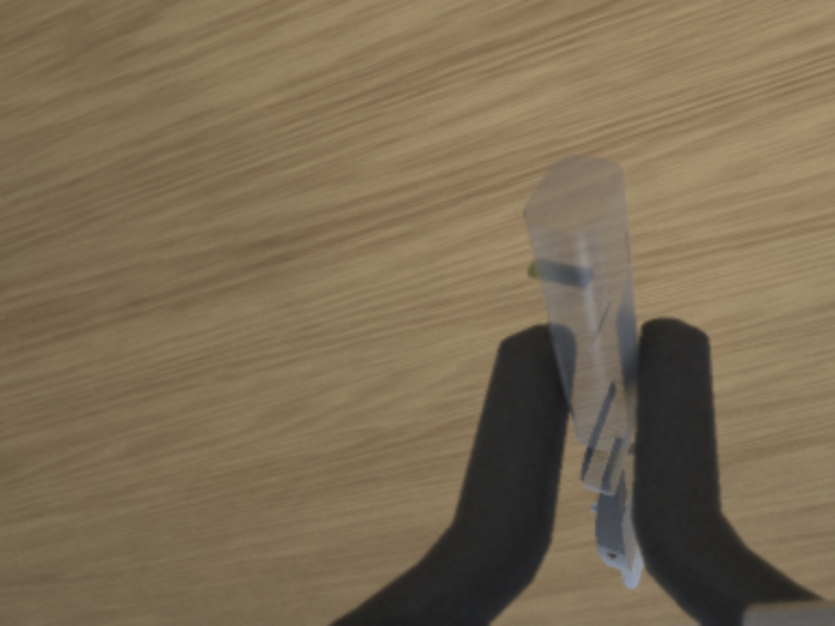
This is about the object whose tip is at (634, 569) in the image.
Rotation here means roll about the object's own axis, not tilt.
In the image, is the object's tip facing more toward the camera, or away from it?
Away

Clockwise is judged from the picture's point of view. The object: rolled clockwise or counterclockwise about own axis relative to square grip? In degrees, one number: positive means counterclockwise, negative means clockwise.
-16

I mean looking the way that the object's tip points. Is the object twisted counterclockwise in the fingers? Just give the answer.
No
